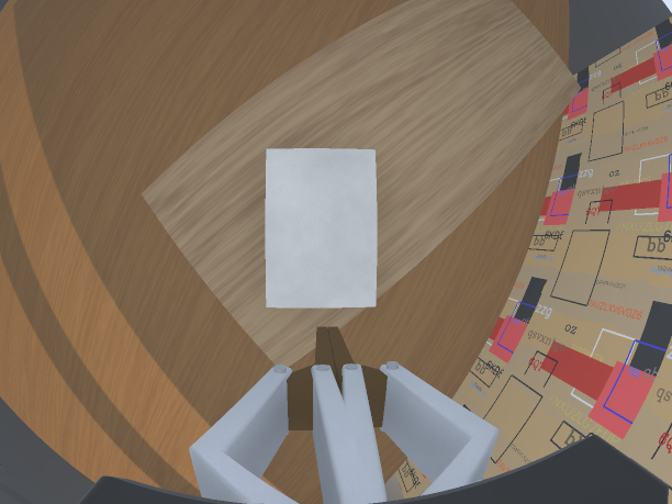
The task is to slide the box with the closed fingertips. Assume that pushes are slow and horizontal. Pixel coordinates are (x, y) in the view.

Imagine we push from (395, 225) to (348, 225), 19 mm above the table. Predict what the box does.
It slides along with almost no turn.
